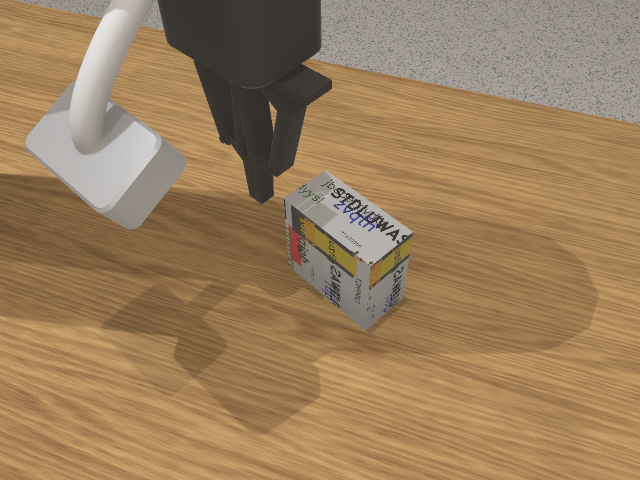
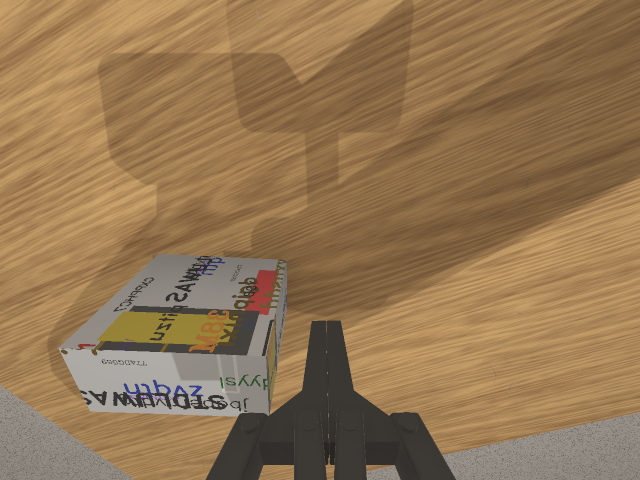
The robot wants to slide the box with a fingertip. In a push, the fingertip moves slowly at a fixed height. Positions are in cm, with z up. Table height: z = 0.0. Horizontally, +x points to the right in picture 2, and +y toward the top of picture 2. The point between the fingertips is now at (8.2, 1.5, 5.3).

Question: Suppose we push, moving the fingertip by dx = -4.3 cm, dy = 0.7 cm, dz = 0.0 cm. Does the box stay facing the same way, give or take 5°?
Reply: No.
